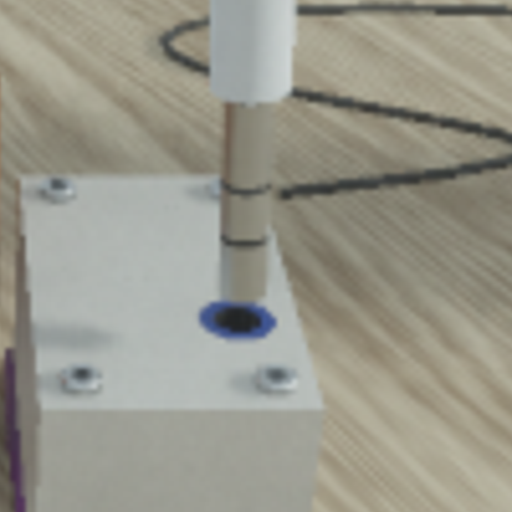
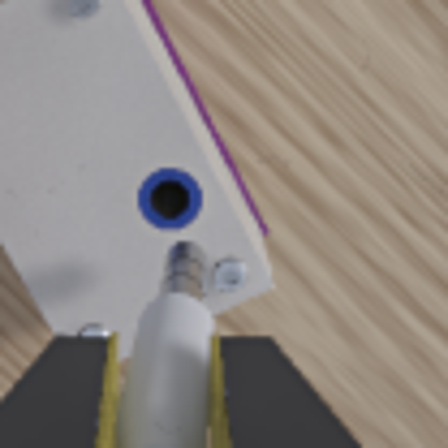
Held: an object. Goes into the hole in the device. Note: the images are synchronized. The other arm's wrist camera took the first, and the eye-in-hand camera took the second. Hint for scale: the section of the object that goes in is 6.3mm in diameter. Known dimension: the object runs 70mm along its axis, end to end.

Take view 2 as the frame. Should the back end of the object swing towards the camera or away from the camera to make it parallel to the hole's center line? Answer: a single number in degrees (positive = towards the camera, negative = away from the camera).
-0.1
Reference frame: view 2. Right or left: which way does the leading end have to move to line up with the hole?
Left
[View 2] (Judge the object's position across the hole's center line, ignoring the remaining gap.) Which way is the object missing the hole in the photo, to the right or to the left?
It's missing it to the right.
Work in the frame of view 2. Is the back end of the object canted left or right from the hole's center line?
Left
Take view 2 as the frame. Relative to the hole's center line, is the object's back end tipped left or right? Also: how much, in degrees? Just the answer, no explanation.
3.5° left
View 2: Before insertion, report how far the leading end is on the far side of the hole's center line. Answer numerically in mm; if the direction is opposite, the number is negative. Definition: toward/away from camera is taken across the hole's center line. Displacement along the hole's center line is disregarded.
7
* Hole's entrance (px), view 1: [237, 319]
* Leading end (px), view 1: [242, 297]
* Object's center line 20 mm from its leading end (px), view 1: [247, 159]
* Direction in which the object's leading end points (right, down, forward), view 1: [0.05, 0.85, 0.53]
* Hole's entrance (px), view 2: [169, 199]
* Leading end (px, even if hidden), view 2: [186, 258]
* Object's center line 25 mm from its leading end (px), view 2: [178, 315]
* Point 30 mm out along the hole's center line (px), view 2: [170, 257]
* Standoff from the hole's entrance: 8 mm
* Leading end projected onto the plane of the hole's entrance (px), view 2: [185, 242]
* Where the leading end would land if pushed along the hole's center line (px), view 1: [236, 350]
